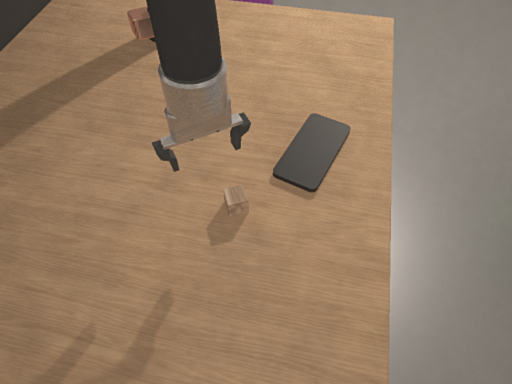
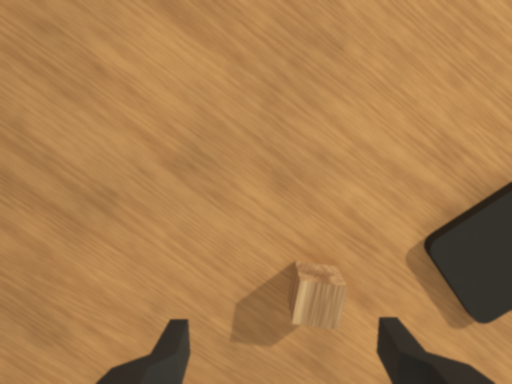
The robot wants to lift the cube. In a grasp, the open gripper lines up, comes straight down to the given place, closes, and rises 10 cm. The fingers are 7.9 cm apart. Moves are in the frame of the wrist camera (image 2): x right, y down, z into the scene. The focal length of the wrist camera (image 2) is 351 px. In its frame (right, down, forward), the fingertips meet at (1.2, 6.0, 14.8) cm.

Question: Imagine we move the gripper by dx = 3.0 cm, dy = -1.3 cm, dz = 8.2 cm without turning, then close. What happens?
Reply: It slips out as the fingers close.

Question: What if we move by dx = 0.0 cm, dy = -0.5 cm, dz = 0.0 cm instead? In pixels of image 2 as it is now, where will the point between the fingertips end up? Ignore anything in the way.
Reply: (283, 322)

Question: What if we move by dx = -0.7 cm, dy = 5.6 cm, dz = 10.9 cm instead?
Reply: (262, 351)
